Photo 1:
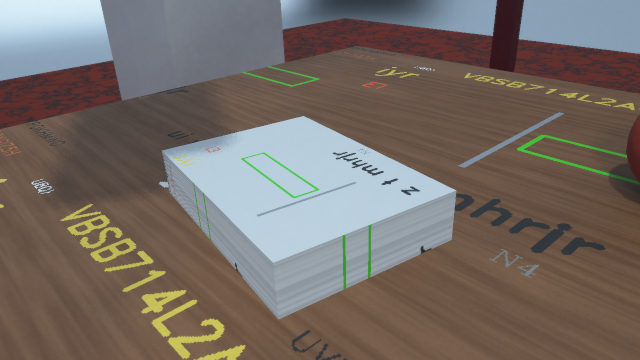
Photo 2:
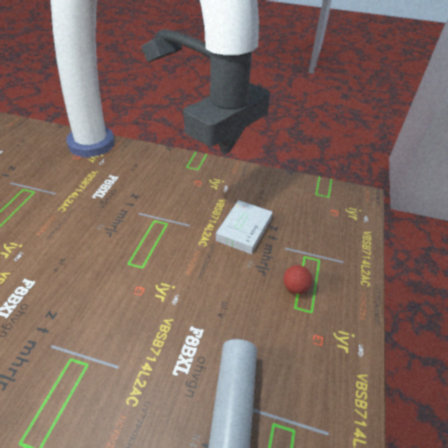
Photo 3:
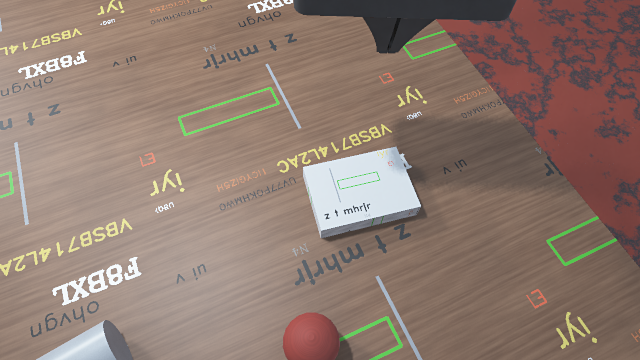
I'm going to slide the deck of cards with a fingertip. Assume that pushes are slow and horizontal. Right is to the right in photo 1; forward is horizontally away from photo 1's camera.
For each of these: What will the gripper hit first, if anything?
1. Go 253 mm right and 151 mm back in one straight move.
Nothing
